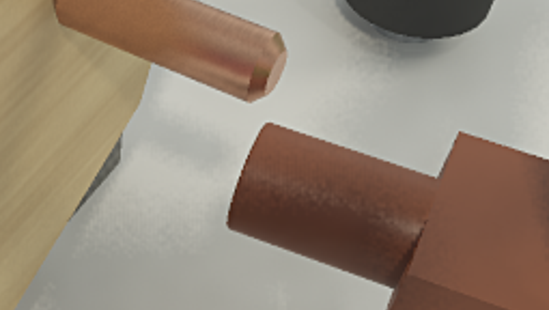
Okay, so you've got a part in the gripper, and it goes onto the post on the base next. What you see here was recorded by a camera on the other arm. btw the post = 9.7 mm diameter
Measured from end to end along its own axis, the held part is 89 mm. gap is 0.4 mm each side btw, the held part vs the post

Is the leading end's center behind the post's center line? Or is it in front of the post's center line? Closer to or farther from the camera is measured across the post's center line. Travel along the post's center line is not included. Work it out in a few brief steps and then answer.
Leading end at (247, 175), post at (276, 73)
Gap along the axis ≈ 2.8 mm
Pushed straight on, it lands at (227, 167)
Its miss has a component of 5.4 px toward the viewer
Scale that way ≈ 1.77 px/mm
Offset = 5.4 / 1.77 = 3.1 mm
Answer: in front
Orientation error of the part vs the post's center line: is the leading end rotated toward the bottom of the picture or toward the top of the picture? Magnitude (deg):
down, 4°
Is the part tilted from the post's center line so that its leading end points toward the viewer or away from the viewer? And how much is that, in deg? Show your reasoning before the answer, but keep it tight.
If it were straight, the part would be seen about 78° from end-on
It's seen about 83° from end-on
Its back end leans 83 - 78 = 5° away from the viewer, so its leading end points toward the viewer
Answer: toward, 5°
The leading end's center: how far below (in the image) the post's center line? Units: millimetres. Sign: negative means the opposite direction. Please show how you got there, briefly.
Leading end at (247, 175), post at (276, 73)
Gap along the axis ≈ 2.8 mm
Pushed straight on, it lands at (227, 167)
Its miss has a component of 105.5 px toward the bottom of the picture
Scale that way ≈ 7.84 px/mm
Offset = 105.5 / 7.84 = 13.5 mm
Answer: 13.5
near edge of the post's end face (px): (271, 70)
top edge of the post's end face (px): (286, 50)
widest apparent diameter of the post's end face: 49 px
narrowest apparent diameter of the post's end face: 11 px
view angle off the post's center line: 77°
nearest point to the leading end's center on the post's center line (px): (295, 81)
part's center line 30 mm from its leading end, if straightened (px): (465, 272)
